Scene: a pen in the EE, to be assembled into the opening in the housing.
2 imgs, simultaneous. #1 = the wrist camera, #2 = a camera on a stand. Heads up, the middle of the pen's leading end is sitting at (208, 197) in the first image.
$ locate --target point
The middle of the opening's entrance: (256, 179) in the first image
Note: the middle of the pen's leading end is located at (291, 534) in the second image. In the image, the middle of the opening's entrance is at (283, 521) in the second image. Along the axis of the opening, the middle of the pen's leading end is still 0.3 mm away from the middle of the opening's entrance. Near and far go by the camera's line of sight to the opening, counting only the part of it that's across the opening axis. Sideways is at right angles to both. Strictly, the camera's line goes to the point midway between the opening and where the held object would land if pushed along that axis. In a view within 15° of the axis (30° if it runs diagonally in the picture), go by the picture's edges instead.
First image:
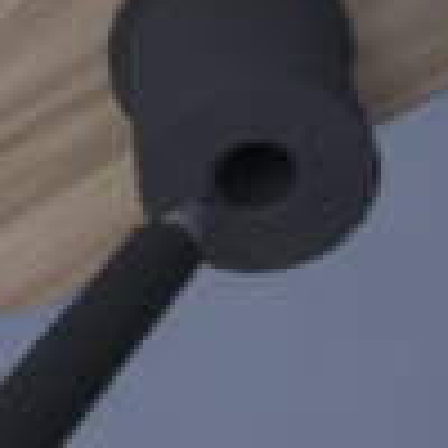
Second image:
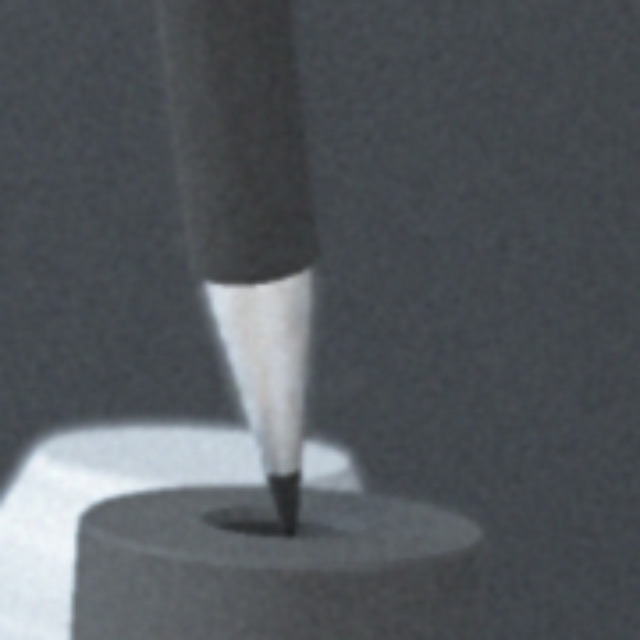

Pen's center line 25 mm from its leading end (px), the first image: (137, 283)
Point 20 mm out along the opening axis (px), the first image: (275, 264)
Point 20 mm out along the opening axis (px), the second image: (304, 168)
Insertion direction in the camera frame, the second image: [-0.06, 1.00, 0.00]
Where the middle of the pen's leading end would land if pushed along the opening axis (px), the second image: (291, 539)
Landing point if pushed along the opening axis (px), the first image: (207, 196)

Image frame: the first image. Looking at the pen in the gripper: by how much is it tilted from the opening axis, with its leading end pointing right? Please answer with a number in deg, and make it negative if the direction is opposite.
17.1

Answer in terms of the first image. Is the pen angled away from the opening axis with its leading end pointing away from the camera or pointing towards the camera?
Away

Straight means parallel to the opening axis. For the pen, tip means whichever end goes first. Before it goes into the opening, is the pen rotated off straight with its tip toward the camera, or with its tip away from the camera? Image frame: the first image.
It's rotated with its tip away from the camera.

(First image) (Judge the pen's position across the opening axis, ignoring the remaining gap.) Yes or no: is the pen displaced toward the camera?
No

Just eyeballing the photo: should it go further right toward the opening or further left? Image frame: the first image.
It should go further right.

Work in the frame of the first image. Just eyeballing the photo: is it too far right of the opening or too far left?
It's too far left.
